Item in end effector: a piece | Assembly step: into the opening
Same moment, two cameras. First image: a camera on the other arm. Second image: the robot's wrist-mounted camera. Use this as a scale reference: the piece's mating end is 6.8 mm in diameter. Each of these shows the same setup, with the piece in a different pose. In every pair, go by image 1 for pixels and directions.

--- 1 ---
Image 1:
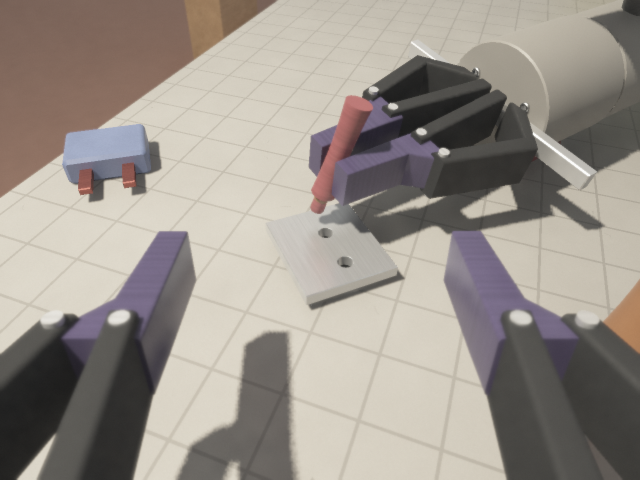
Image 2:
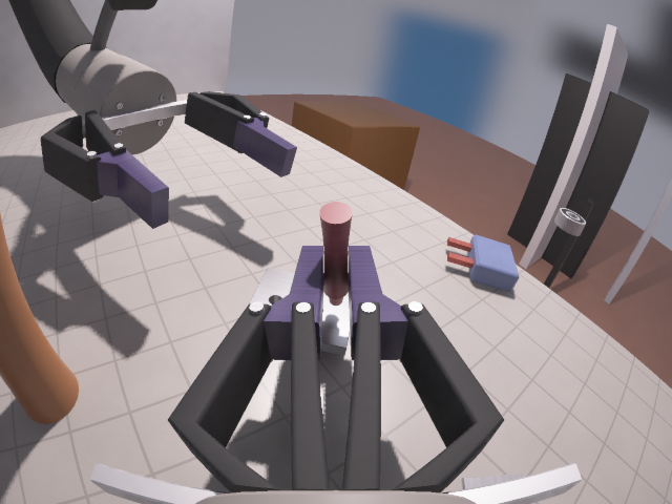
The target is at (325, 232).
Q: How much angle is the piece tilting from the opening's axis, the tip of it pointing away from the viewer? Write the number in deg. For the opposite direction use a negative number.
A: -1.0
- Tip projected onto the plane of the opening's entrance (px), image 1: (316, 222)
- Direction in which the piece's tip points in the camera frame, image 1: [-0.30, 0.70, 0.64]

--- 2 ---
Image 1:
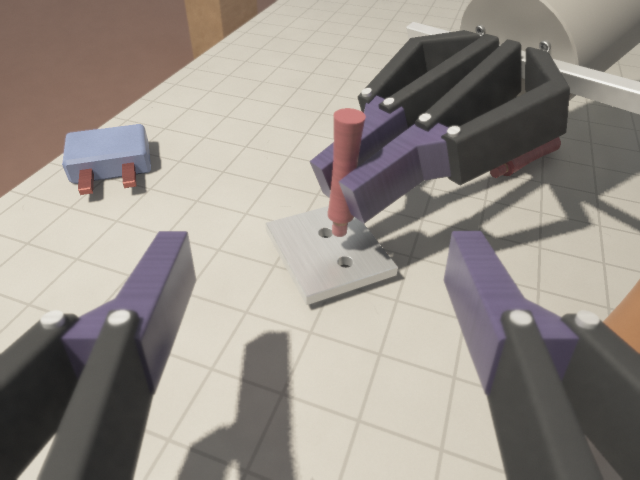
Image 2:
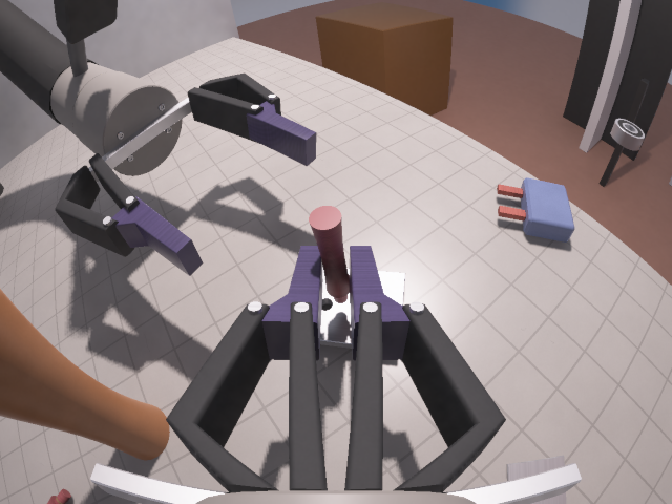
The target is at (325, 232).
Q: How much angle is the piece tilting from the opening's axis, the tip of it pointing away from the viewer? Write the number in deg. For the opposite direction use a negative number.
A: -0.4
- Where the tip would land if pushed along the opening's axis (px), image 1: (338, 248)
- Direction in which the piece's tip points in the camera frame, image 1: [-0.04, 0.74, 0.68]
